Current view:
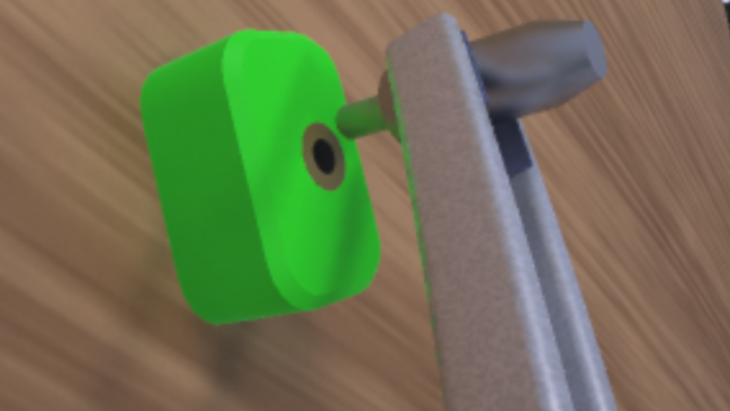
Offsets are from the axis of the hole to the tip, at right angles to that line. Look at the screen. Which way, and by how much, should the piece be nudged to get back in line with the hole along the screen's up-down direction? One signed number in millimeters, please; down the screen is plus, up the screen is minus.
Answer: +3.9 mm

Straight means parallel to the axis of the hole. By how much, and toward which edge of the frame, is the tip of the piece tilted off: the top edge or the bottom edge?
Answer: 2° toward the top edge

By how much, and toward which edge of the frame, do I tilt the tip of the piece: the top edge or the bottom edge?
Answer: 2° toward the bottom edge

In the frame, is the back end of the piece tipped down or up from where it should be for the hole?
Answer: down

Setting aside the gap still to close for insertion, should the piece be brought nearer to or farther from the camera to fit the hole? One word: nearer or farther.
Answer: nearer

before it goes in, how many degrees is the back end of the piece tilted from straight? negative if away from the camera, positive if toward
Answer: +2°

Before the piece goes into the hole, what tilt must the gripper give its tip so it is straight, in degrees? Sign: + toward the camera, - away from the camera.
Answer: +2°

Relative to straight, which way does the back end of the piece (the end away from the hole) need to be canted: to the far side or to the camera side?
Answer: Far side
